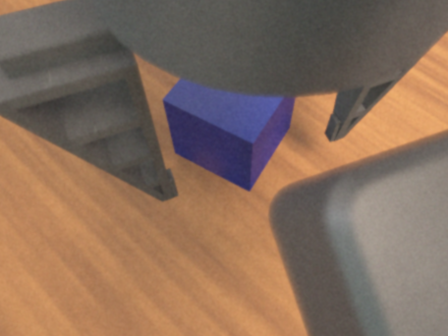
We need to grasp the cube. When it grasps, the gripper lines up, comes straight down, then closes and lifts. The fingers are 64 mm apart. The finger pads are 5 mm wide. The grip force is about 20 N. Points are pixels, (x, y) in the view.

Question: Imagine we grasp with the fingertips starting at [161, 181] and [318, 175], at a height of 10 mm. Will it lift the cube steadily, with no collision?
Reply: No
